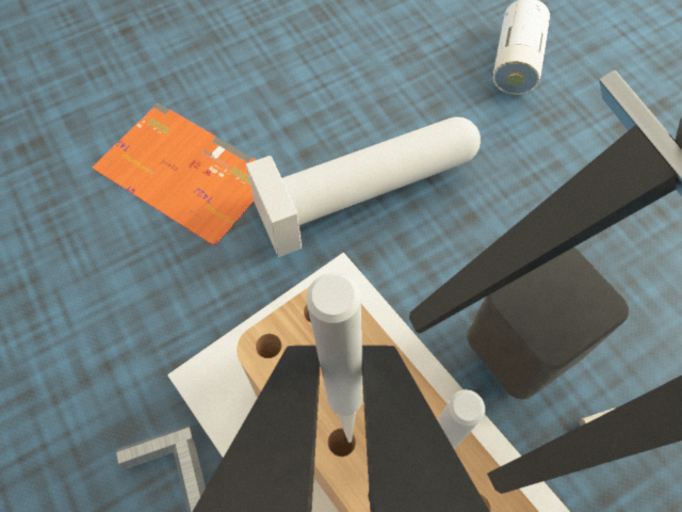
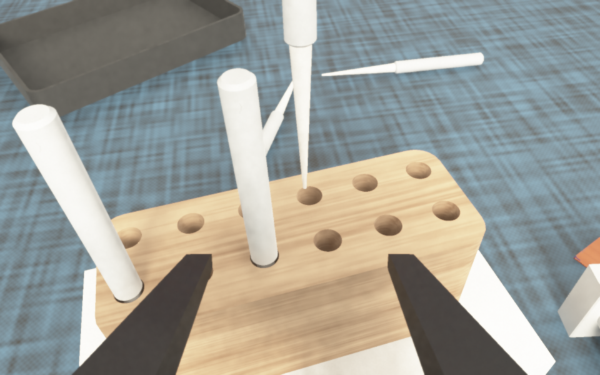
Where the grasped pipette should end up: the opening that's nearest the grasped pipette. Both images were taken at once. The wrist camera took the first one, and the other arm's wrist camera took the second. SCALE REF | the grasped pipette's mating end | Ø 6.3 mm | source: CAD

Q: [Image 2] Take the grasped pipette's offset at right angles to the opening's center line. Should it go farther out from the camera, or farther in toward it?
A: Farther out from the camera, 2.2 mm.
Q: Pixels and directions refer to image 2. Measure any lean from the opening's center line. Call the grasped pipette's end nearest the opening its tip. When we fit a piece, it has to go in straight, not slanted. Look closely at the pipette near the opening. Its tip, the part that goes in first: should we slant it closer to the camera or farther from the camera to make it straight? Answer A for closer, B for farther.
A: B
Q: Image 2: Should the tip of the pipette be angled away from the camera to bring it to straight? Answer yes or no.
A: yes
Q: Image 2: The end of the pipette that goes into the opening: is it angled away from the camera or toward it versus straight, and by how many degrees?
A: Toward the camera, 2°
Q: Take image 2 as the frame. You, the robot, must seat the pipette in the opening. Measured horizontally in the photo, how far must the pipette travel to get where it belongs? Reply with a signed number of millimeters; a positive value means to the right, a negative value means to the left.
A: +1.5 mm
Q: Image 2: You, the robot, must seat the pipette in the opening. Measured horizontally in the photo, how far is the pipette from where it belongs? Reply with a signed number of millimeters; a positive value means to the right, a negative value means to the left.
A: -1.5 mm
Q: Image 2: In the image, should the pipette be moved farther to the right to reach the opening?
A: Yes
